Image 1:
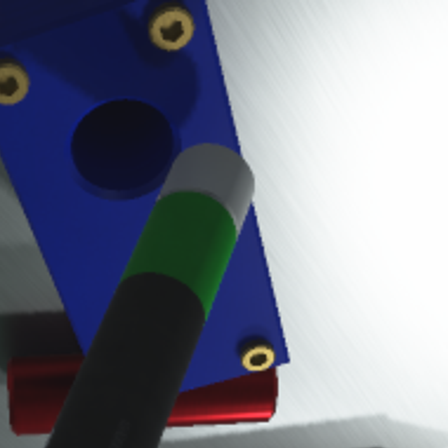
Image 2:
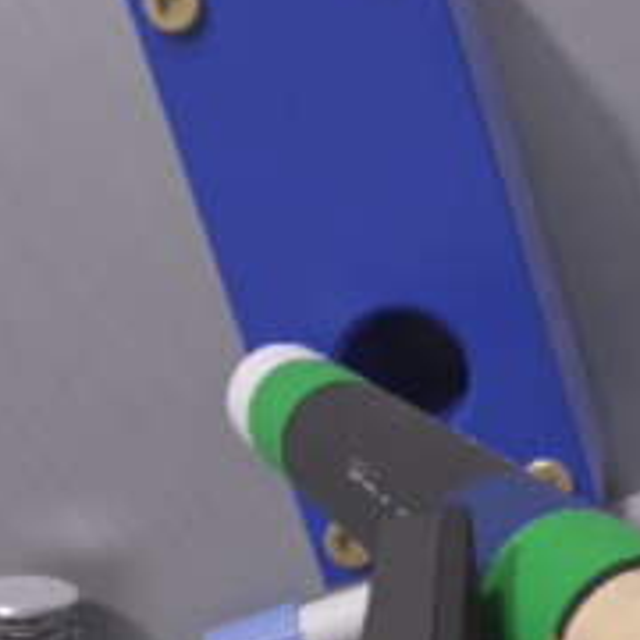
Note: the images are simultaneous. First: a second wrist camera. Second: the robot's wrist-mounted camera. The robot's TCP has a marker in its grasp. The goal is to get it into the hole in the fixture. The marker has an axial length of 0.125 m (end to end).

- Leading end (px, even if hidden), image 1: [214, 177]
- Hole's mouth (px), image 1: [122, 150]
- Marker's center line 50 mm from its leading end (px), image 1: [115, 414]
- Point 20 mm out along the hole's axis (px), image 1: [135, 229]
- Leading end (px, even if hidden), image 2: [282, 399]
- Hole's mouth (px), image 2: [402, 378]
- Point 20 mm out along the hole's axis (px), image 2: [381, 412]
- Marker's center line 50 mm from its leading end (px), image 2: [397, 481]
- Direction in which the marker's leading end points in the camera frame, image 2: [-0.32, -0.19, 0.93]
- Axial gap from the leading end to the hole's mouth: 9.4 mm
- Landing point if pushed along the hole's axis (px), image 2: [296, 384]
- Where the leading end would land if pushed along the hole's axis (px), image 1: [205, 142]
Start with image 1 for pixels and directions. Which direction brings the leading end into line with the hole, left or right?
Left
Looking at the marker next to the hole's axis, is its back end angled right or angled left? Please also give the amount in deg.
Left, 22°
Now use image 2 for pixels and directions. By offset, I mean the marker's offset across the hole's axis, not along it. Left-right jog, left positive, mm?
-12.7 mm
